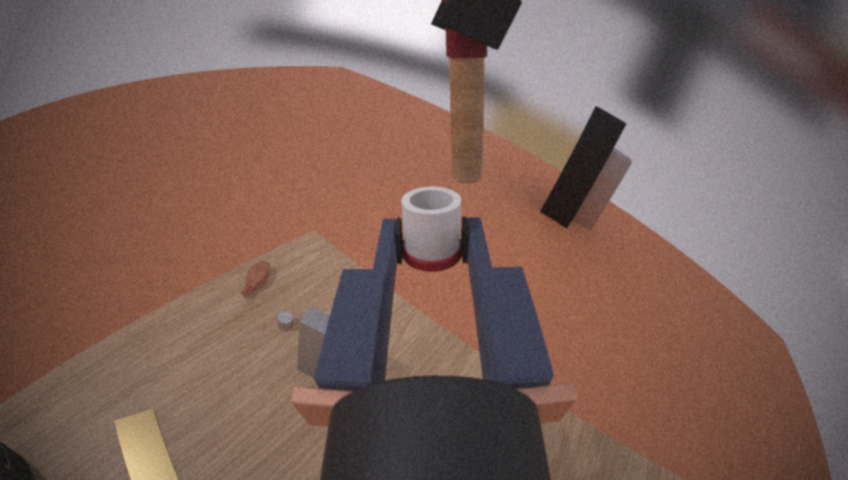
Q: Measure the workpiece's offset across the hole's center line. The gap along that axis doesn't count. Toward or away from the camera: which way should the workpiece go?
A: Toward the camera
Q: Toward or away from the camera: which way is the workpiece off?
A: Away from the camera
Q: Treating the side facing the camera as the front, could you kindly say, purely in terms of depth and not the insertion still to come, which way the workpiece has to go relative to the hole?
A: Toward the front
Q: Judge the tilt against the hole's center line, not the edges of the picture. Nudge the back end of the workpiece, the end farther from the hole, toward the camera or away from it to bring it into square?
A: Away from it
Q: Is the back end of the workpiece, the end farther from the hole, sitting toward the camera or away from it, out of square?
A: Toward the camera
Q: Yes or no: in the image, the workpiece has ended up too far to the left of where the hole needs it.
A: No
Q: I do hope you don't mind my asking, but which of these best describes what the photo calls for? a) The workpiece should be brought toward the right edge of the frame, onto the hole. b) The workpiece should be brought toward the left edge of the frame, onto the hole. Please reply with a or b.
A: b
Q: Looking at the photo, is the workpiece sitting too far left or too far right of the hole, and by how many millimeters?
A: Too far right, 16.8 mm
